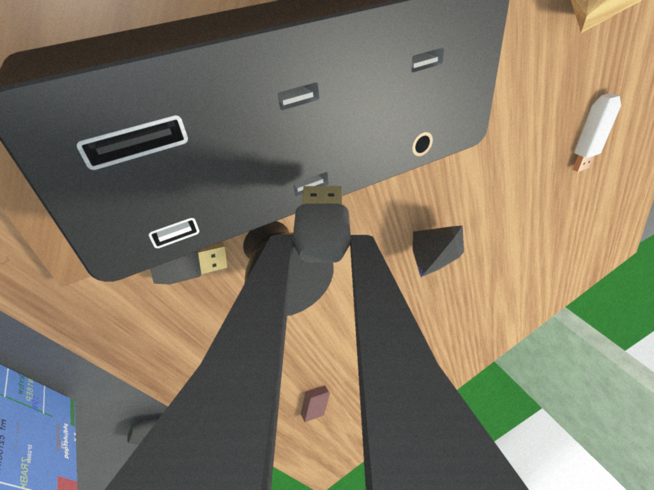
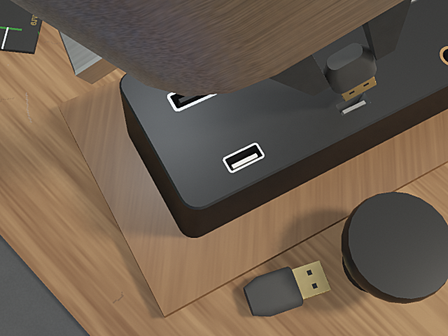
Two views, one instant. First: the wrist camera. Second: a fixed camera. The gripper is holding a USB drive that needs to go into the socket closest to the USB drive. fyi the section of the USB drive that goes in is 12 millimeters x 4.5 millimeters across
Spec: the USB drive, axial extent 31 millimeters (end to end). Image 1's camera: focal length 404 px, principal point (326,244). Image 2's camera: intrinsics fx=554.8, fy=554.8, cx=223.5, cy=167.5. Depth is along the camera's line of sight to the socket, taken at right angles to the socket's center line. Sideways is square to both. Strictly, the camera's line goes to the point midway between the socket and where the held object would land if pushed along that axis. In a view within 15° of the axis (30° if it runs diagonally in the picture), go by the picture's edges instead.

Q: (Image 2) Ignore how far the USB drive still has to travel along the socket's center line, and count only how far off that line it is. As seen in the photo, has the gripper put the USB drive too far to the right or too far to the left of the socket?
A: It has put it too far to the left.
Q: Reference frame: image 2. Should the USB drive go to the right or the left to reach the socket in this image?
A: The right
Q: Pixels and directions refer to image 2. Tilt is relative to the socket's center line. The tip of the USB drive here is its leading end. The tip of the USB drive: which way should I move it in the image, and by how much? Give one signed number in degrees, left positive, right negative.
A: 15°
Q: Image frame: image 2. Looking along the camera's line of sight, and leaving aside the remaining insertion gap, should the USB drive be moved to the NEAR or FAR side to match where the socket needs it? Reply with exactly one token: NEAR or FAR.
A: NEAR
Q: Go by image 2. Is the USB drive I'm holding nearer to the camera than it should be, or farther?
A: It's farther than it should be.
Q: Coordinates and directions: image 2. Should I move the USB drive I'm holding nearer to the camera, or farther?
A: I should move it nearer.
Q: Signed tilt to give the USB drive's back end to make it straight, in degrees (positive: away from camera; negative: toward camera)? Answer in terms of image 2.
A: +24°
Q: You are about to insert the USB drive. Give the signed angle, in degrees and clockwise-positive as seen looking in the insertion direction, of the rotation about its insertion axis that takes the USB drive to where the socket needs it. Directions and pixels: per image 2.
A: -6°
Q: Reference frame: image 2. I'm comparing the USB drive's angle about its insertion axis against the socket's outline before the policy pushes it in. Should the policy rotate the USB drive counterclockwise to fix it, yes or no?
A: Yes.
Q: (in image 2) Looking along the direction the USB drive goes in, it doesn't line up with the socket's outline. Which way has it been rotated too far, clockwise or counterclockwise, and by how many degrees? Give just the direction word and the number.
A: clockwise 6
